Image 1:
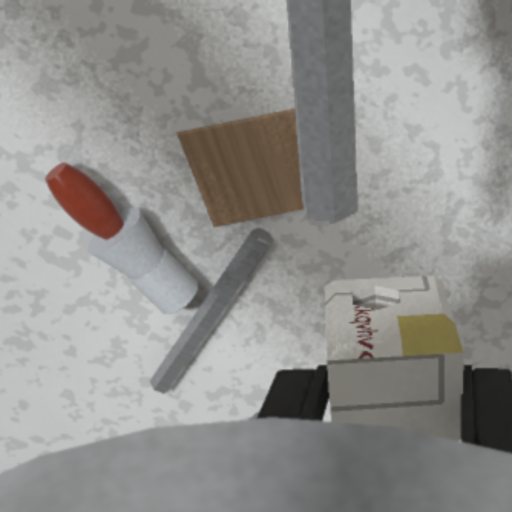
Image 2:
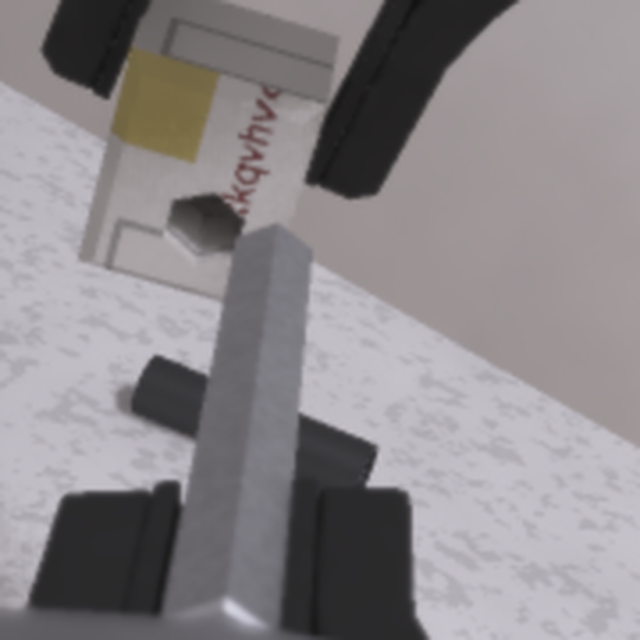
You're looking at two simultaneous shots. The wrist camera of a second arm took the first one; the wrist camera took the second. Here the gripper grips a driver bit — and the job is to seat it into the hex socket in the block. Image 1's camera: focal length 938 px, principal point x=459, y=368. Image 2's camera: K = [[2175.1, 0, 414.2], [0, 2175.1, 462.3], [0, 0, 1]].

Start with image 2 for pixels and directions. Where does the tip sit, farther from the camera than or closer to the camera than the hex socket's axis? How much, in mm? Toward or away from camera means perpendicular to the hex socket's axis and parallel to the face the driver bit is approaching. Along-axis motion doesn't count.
Closer, 9 mm
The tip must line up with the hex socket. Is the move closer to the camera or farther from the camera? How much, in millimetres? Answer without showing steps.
Farther, 9 mm
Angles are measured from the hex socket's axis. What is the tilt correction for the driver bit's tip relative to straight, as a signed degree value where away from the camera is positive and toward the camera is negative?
-13°
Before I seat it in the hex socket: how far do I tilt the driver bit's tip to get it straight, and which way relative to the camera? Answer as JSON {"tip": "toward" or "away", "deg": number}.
{"tip": "toward", "deg": 13}
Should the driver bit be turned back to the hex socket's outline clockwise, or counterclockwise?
clockwise
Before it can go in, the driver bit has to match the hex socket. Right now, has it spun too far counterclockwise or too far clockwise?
counterclockwise
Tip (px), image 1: x=330, y=209
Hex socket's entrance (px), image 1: x=376, y=297
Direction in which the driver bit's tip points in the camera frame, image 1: [-0.05, 0.73, 0.68]
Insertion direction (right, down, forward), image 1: [-0.01, 0.87, 0.50]
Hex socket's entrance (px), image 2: x=204, y=228
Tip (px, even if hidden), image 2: x=271, y=262
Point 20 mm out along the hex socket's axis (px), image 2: x=174, y=345
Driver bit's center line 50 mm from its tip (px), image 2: x=236, y=506
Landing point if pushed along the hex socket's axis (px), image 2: x=290, y=166
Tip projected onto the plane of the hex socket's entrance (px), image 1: x=337, y=327
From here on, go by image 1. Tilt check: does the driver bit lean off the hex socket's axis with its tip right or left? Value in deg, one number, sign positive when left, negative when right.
1
